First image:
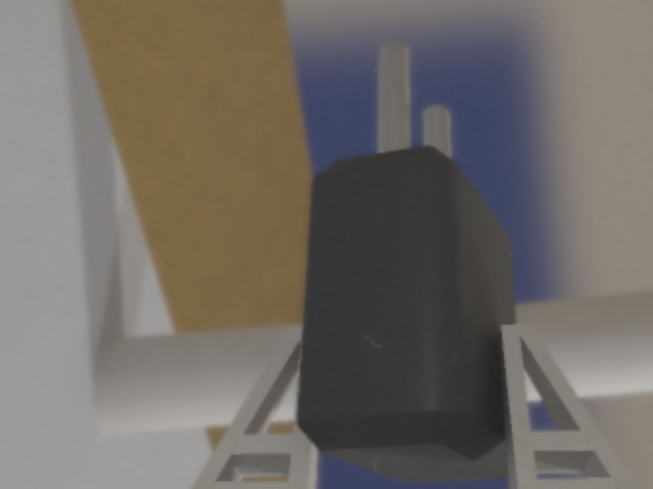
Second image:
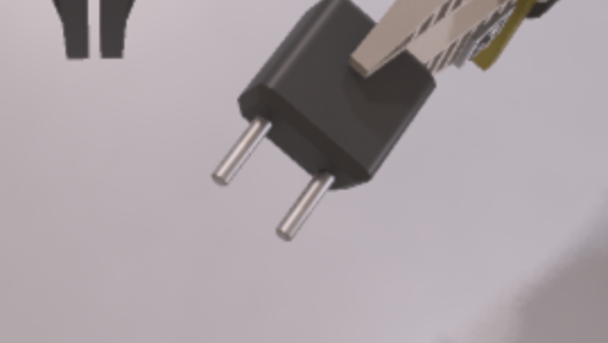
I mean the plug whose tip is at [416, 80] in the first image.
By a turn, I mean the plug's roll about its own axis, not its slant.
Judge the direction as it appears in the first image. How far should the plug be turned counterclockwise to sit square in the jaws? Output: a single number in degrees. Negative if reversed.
-19

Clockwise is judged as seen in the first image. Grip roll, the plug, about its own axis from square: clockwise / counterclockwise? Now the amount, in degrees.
counterclockwise, 19 degrees

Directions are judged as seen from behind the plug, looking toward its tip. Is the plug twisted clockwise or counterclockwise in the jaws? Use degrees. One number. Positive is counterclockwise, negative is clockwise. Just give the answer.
19

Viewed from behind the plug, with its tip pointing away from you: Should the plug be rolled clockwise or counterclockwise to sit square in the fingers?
clockwise
